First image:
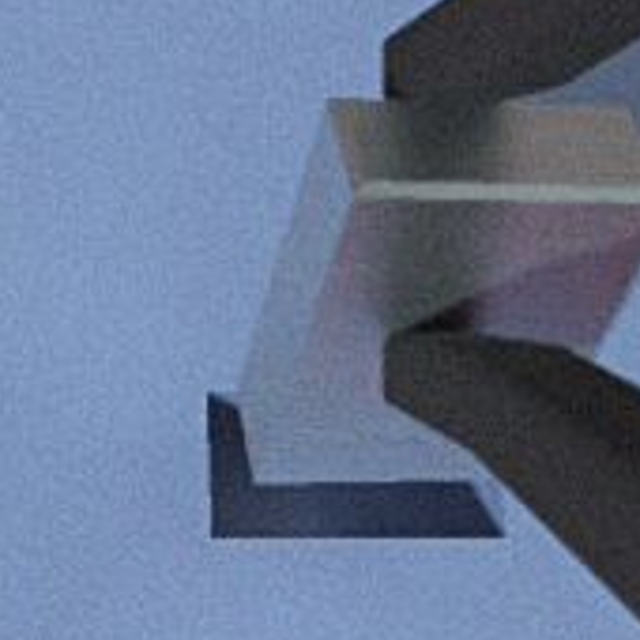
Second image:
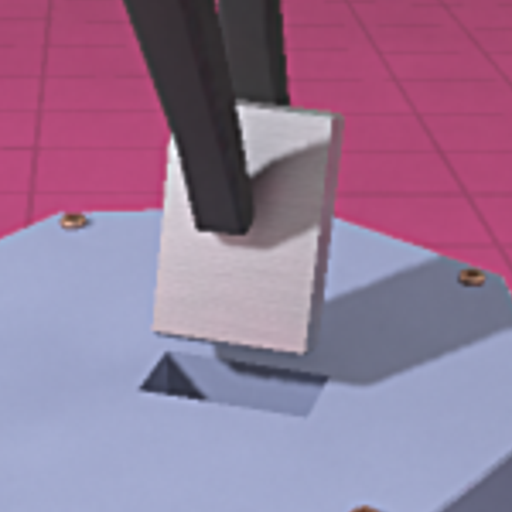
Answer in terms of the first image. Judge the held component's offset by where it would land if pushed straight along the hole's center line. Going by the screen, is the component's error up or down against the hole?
The error is up on the screen.
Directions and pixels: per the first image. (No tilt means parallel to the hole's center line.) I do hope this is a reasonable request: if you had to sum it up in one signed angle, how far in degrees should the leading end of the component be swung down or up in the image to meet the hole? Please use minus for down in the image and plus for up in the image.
+22°
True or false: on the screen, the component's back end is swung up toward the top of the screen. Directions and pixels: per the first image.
True
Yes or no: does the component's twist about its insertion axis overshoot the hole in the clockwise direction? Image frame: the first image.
No
